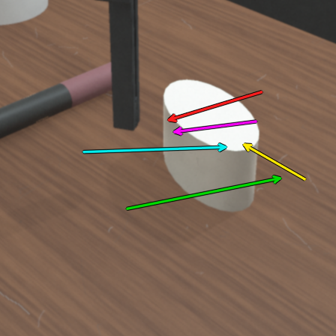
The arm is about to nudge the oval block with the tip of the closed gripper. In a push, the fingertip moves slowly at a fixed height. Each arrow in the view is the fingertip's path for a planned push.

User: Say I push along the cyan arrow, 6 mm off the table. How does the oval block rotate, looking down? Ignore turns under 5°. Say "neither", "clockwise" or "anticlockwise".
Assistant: clockwise
